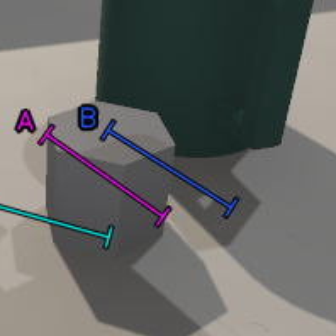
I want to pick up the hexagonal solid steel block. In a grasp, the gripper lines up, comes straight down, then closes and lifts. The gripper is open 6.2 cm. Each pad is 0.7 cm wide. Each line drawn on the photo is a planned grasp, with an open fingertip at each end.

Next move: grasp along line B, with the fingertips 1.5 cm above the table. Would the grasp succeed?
No.
